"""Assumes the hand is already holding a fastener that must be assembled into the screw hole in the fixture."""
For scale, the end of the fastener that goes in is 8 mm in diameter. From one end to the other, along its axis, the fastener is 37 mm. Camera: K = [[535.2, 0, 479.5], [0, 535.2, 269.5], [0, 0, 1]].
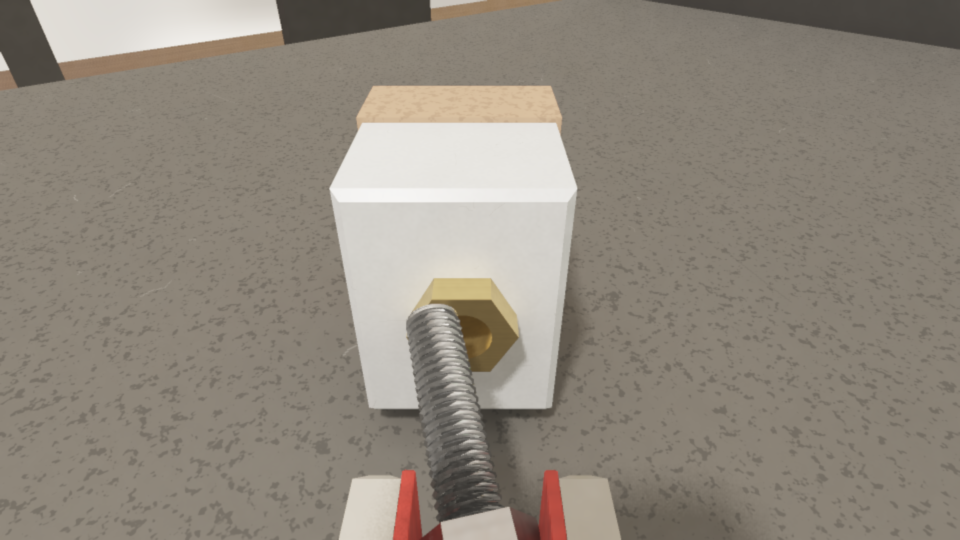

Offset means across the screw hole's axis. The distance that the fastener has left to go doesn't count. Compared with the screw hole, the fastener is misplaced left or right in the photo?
Left
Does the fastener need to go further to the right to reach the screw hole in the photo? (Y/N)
Y
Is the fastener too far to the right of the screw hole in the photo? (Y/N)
N
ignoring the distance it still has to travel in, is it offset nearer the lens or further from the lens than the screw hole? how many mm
nearer the lens, 7 mm
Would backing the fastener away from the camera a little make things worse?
No
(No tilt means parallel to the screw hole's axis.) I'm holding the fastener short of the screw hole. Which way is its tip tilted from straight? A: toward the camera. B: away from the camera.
A
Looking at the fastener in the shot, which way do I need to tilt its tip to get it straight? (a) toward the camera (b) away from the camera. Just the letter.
b
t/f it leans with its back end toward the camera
false
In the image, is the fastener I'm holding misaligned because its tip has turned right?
No
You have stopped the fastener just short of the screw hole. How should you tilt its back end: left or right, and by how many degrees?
Left, 14°
